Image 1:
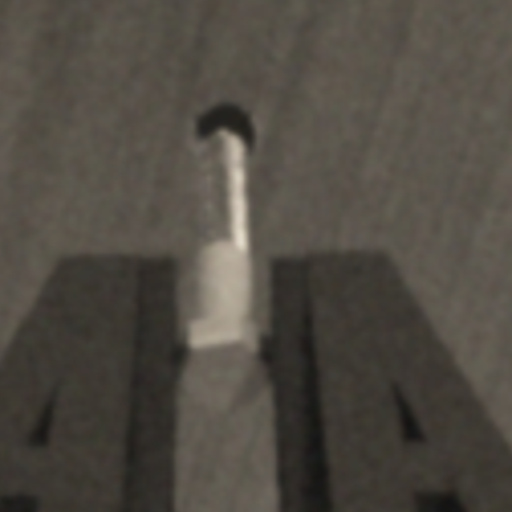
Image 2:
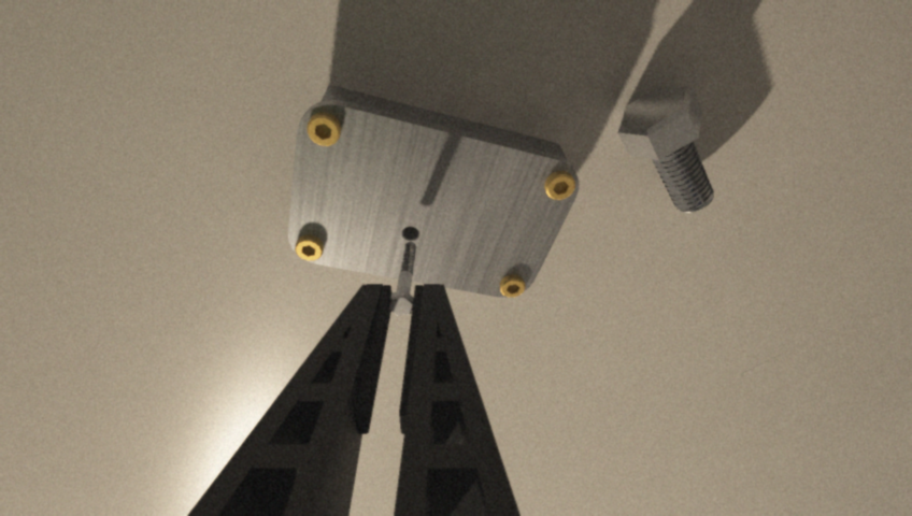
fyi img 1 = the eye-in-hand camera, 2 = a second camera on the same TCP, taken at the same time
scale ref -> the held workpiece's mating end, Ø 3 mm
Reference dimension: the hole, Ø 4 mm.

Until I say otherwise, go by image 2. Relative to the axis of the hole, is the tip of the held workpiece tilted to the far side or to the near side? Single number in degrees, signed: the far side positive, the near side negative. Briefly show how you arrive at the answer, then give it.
If it were straight, the held workpiece would be seen about 37° from end-on
It's seen about 30° from end-on
Its rear end leans 37 - 30 = 7° to the near side, so its tip points to the far side
So: 7
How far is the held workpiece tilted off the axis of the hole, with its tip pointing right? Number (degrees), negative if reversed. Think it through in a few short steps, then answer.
Tip at (410, 246)
20 mm back along its center line: (402, 295)
If it were straight, that would be at (407, 304)
The difference has a component of 5.5 px left
At about 4.9 px/mm, that's 5.5 / 4.9 = 1.1 mm
Its rear end leans asin(1.1 / 20) = 3° that way, so its tip points right
So: 3
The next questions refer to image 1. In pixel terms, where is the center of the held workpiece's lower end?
(222, 154)
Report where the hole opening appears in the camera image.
(225, 136)
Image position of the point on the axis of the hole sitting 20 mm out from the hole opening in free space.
(210, 267)
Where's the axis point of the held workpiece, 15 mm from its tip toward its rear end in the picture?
(223, 285)
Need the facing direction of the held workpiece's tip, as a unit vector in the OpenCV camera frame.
[0.00, -0.57, 0.82]
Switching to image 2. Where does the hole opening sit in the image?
(410, 233)
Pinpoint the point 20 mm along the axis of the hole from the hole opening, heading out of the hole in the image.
(408, 288)
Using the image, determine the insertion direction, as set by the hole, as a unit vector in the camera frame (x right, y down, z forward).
[-0.04, -0.62, 0.78]
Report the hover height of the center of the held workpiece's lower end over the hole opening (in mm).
4.6
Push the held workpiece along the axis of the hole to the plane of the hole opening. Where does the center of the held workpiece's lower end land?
(410, 235)
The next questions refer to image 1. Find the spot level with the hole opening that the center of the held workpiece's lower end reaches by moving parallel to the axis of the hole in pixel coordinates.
(224, 128)
